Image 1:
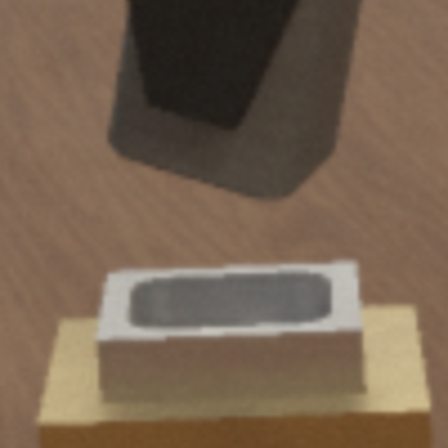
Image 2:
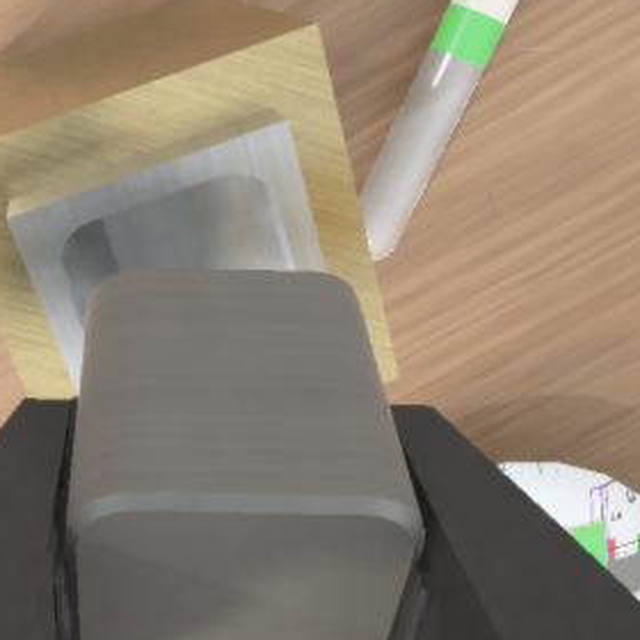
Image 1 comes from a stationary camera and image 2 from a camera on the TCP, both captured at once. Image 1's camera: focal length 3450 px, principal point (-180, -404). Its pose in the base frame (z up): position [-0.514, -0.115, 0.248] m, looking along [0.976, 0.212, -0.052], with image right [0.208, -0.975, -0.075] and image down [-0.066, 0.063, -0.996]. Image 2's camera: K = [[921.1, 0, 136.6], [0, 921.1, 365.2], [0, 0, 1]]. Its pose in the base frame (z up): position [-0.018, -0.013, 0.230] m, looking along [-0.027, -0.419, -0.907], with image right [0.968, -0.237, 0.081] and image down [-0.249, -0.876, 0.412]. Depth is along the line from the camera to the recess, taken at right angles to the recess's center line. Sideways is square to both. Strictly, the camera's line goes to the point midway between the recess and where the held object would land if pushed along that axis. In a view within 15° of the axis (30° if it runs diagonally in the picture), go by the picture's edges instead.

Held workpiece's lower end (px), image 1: (221, 149)
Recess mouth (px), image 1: (230, 299)
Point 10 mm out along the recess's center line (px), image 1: (225, 232)
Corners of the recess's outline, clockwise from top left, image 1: (133, 278), (329, 269), (333, 322), (125, 331)
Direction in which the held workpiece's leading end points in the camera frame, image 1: [-0.12, 0.96, 0.25]
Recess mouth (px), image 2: (189, 300)
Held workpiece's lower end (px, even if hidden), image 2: (217, 371)
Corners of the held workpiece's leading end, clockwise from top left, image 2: (95, 270), (355, 274), (320, 457), (100, 453)
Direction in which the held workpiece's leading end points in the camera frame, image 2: [0.02, -0.64, 0.77]
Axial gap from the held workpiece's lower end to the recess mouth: 22.4 mm
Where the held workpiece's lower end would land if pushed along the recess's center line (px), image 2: (190, 302)
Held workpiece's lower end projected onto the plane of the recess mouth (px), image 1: (231, 299)
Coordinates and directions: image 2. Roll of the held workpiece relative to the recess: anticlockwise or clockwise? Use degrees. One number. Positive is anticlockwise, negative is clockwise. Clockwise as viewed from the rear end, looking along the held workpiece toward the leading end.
-18
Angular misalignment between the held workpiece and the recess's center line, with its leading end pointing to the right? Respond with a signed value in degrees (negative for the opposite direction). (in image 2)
11
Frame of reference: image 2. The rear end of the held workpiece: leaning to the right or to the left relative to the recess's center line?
Left
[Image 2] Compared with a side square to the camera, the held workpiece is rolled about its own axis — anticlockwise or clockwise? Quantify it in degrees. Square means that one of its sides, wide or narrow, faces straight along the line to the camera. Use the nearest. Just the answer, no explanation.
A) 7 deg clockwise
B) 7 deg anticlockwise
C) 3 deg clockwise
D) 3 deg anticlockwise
A
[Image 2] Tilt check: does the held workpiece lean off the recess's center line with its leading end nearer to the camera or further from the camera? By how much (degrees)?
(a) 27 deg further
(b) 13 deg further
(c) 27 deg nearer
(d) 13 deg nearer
d
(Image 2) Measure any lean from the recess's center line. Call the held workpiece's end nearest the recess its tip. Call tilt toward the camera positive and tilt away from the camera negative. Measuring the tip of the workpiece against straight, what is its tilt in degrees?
+13°
